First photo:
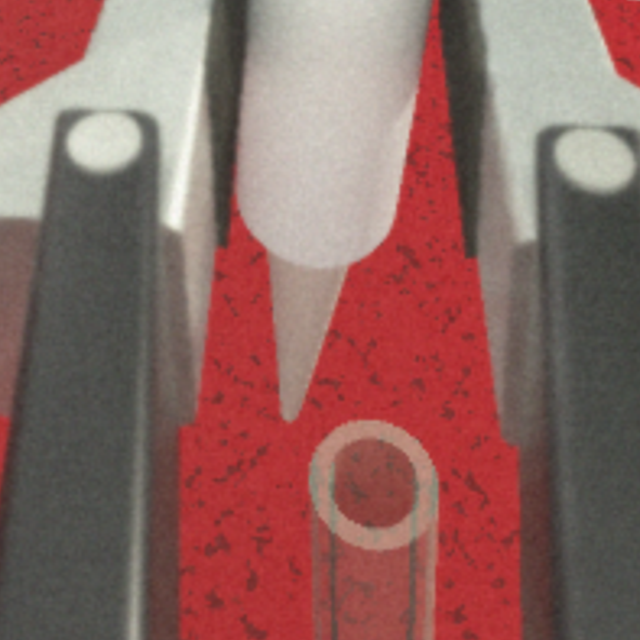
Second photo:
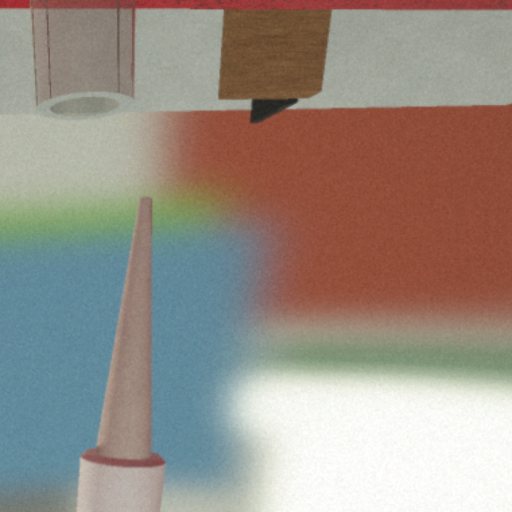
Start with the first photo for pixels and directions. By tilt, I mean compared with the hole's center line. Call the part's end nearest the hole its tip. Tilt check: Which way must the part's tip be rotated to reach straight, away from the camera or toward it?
The tip must be rotated 9.5° toward the camera.

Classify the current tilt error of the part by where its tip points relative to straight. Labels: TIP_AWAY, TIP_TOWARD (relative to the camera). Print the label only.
TIP_AWAY

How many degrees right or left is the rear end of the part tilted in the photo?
4.8° right.

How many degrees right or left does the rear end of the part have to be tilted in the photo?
4.8° left.

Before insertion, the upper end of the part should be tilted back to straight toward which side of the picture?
Left

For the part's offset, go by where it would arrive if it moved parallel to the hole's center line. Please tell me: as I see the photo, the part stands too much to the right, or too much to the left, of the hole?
Too much to the left

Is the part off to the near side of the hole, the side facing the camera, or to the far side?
near

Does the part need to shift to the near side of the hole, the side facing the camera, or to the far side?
far

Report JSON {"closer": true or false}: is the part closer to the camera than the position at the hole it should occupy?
{"closer": true}
